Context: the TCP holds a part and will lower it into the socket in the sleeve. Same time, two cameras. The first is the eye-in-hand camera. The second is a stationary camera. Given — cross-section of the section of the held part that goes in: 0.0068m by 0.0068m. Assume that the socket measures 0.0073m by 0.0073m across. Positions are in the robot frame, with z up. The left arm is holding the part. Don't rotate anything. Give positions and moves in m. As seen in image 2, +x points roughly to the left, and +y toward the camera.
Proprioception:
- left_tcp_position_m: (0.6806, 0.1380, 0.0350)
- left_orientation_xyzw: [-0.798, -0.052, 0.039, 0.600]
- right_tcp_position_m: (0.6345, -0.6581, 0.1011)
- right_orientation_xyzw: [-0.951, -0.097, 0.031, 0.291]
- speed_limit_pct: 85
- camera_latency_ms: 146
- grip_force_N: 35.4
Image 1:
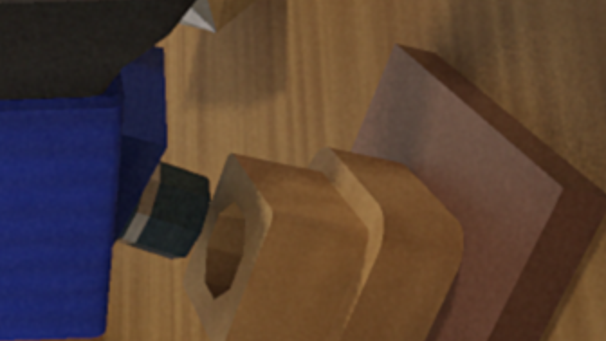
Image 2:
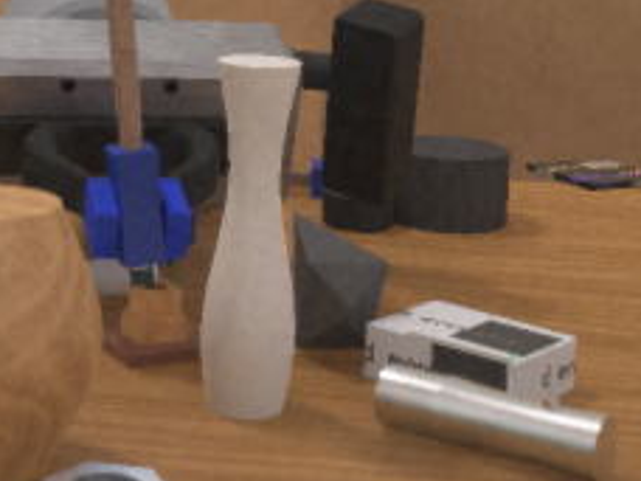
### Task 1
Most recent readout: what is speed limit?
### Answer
85%
